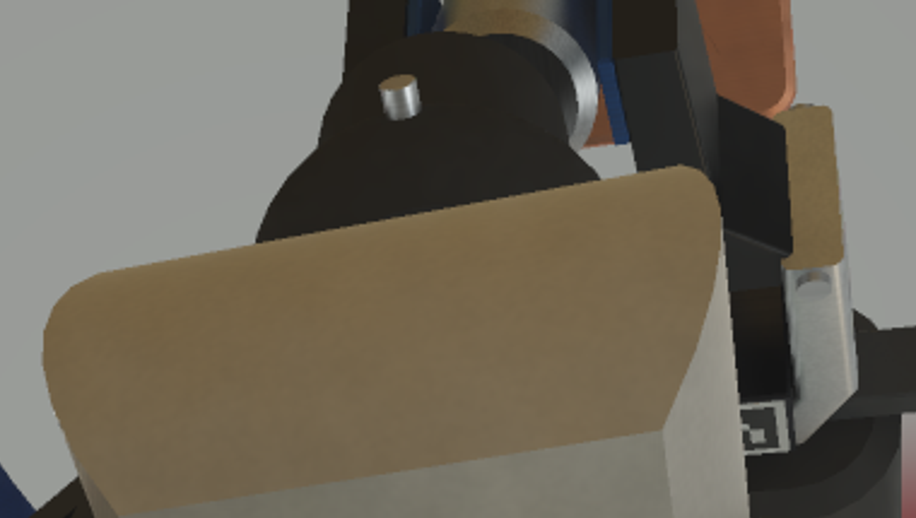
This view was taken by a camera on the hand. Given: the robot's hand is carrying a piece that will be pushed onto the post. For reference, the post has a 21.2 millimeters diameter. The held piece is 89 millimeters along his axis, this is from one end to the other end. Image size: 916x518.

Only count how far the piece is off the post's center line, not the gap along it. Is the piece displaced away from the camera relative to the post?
Yes
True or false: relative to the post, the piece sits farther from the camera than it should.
True
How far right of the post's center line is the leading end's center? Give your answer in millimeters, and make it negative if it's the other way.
-4.9
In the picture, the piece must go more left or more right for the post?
More right
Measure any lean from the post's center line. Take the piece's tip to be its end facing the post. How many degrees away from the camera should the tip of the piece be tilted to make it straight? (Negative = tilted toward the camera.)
-3°
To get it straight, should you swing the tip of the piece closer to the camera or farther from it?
closer
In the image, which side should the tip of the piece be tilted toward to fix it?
Right
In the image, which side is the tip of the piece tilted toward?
Left
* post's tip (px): (502, 107)
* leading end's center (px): (442, 154)
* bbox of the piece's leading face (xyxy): [318, 30, 568, 266]
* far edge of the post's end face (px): (482, 174)
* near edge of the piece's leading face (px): (476, 34)
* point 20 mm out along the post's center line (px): (481, 184)
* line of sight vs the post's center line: 24 degrees
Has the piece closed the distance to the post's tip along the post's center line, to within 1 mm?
no
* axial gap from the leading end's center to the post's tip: 12.3 mm
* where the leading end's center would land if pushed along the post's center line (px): (457, 108)
